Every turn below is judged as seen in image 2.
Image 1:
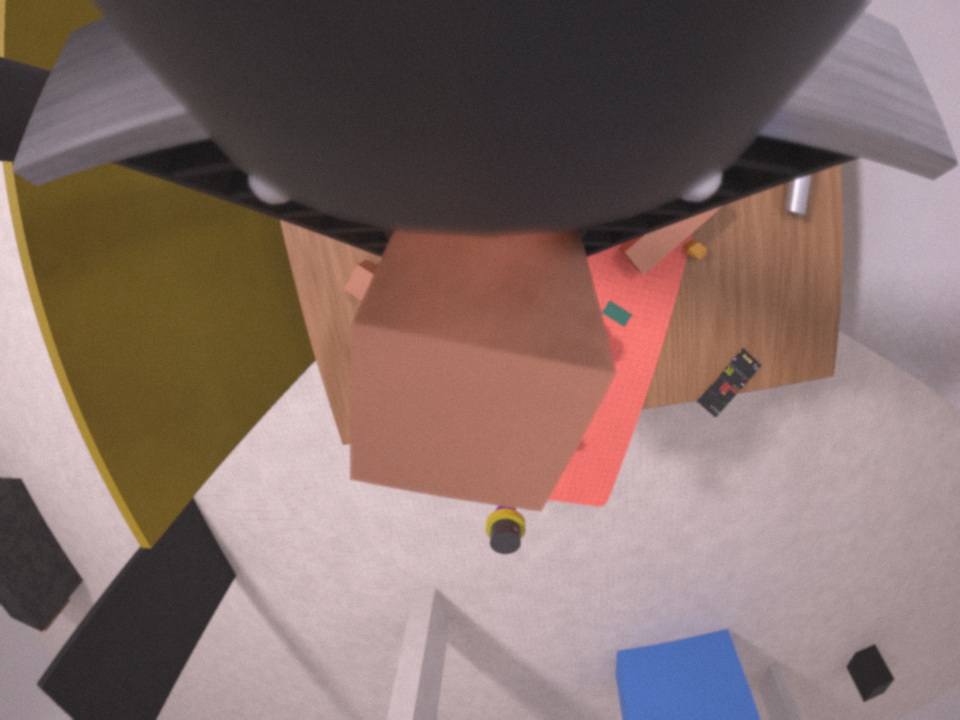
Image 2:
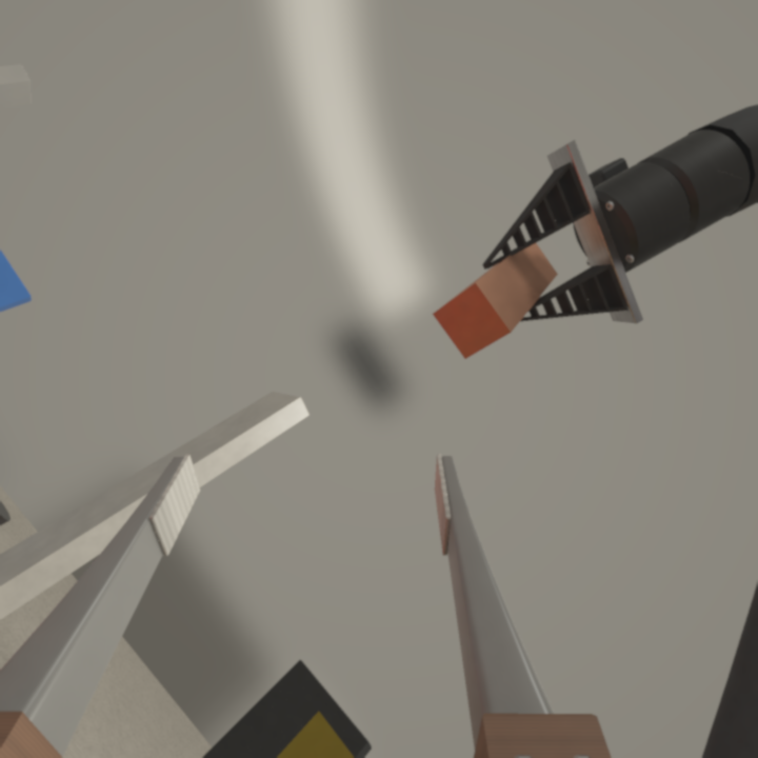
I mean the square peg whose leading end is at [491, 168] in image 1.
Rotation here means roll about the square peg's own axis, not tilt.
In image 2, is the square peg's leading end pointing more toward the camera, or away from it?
toward
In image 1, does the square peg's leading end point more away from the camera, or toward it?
away
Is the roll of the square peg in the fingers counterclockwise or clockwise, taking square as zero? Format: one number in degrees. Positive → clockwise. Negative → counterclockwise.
-12
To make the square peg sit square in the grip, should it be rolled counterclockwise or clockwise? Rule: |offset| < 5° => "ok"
clockwise
